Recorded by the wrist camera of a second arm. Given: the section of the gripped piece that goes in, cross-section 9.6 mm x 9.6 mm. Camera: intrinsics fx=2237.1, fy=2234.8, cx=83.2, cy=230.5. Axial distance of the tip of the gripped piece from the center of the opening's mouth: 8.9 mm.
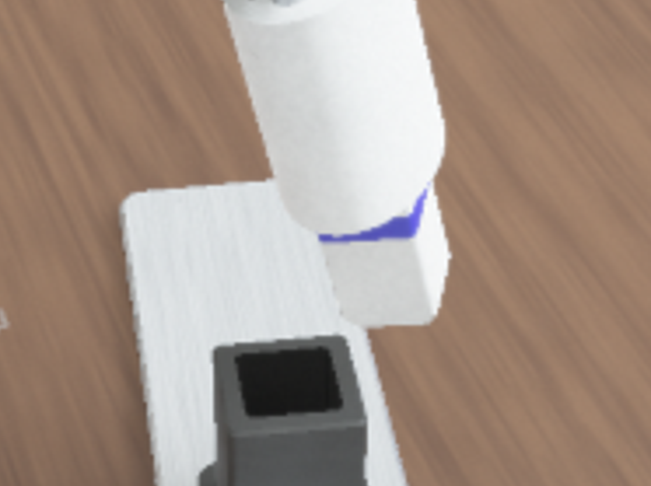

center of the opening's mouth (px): [288, 381]
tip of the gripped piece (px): [399, 299]
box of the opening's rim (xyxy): [233, 345, 344, 418]
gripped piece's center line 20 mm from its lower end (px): [356, 138]
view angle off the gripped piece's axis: 51 deg
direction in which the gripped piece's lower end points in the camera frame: [0.28, 0.77, 0.57]
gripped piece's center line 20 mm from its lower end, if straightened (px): [405, 134]
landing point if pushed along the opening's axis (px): [396, 367]
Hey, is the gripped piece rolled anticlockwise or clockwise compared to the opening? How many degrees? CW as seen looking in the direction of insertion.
19 deg clockwise
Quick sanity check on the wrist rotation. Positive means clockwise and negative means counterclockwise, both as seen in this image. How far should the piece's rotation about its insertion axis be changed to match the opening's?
-19°
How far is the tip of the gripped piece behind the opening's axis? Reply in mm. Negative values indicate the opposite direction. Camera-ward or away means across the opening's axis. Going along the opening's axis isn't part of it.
2.6
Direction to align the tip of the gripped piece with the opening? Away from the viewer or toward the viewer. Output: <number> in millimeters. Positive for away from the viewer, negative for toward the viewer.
-2.6
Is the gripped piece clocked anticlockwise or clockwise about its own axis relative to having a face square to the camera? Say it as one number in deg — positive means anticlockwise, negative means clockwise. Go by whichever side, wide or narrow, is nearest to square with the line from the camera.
-18
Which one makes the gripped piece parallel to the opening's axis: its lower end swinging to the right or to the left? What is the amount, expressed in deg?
13 deg left
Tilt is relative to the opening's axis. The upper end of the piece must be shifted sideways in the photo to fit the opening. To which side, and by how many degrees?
Right, 13°
